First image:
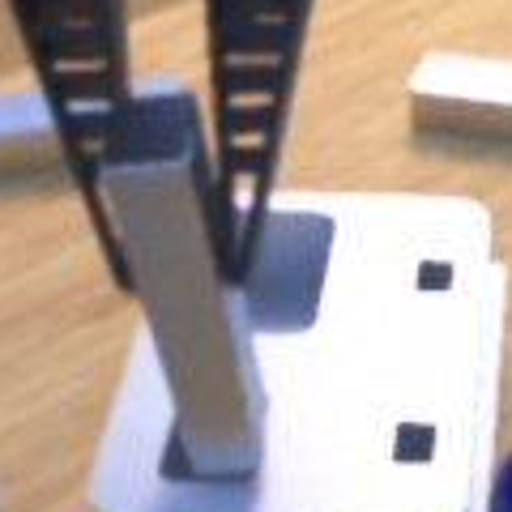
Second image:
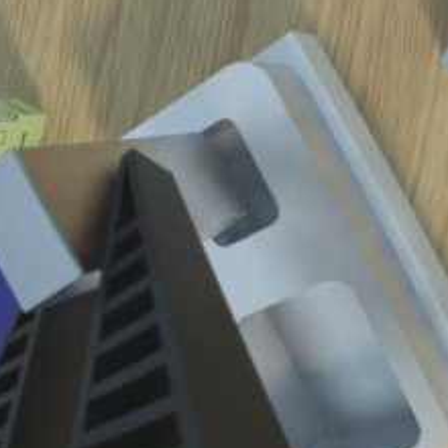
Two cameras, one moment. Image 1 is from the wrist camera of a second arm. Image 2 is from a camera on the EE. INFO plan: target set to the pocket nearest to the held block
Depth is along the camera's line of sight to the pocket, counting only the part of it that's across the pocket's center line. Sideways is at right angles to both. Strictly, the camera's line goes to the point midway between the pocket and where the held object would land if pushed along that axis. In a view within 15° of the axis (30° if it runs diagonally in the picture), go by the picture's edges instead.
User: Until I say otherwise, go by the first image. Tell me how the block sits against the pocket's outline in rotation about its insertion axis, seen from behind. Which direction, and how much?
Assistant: Counterclockwise, 8.0 degrees
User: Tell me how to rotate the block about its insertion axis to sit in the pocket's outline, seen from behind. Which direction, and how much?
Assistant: Clockwise, 8.0 degrees
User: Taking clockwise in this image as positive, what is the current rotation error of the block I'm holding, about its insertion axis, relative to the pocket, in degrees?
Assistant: -8.0°
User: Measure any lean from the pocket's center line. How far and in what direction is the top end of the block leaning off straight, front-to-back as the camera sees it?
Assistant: 2.3° away from the camera
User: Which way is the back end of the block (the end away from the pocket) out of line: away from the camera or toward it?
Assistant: Away from the camera
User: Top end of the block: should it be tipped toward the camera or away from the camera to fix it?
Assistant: toward
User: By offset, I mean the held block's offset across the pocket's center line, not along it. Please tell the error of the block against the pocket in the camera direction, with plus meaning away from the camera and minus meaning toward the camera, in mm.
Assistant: -3.4 mm
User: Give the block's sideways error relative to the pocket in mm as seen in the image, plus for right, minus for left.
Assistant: +3.8 mm
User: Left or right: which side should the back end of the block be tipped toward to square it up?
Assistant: Right
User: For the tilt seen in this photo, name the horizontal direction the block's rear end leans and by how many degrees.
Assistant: Left, 3.7°
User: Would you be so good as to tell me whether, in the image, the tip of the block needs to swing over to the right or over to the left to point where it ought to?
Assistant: It needs to swing 3.7° over to the left.
